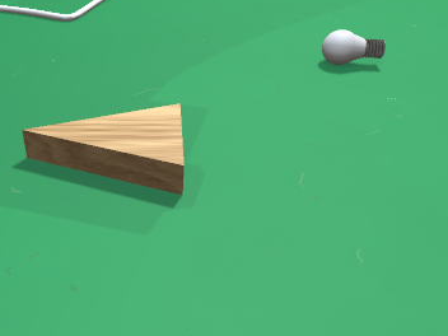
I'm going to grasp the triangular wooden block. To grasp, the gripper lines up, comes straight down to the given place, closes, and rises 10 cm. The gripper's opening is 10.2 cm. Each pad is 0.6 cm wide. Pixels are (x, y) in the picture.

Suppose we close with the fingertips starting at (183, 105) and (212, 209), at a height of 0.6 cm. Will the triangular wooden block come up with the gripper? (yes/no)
no
